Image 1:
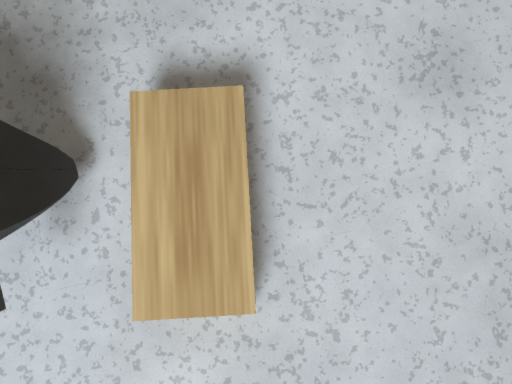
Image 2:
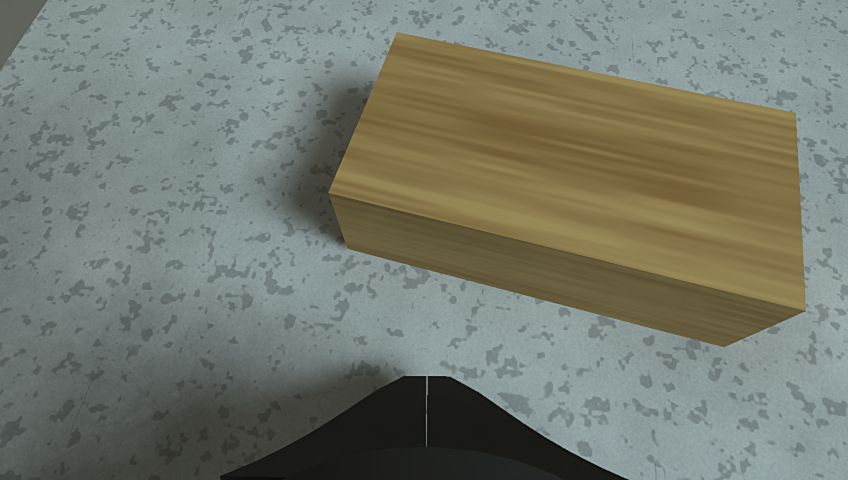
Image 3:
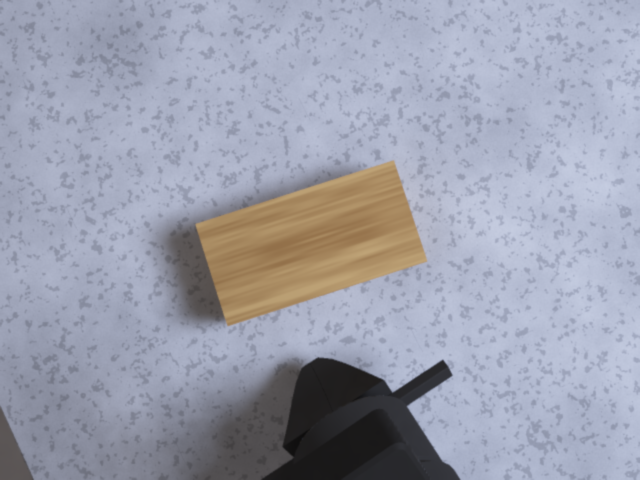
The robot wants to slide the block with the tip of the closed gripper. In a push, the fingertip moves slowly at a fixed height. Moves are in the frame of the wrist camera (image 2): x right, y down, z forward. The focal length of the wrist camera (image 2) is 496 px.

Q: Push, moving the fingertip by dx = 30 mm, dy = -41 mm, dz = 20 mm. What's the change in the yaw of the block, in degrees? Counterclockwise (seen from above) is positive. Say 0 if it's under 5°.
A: 0
